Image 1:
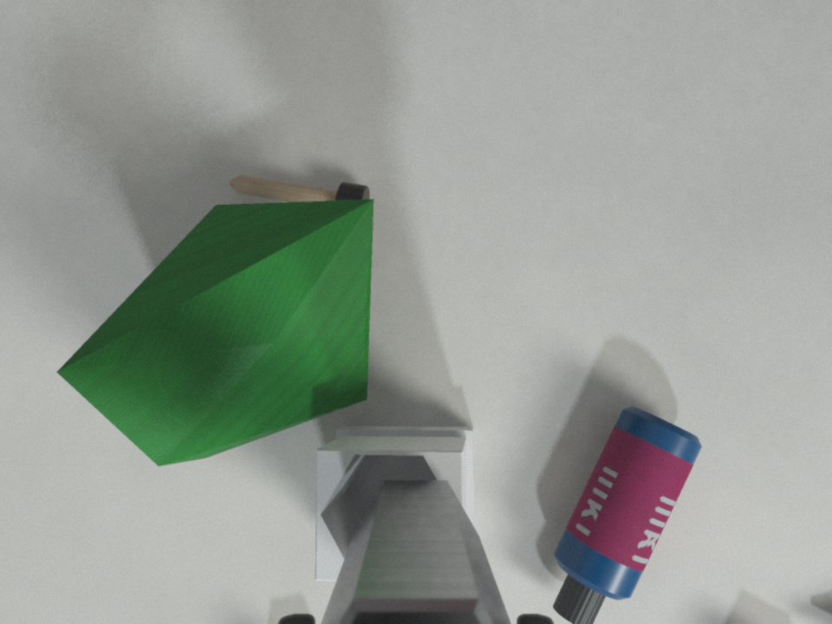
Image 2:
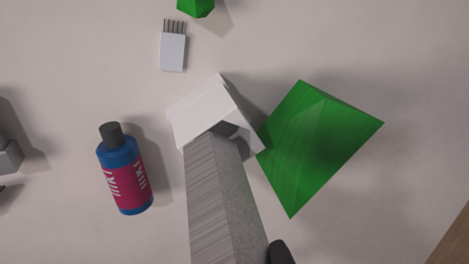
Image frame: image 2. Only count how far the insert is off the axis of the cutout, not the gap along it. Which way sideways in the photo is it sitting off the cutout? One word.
left

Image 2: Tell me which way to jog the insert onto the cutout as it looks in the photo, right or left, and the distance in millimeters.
Right, 8.0 millimeters

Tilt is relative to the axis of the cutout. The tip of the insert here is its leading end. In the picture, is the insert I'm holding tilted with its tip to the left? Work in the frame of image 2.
No
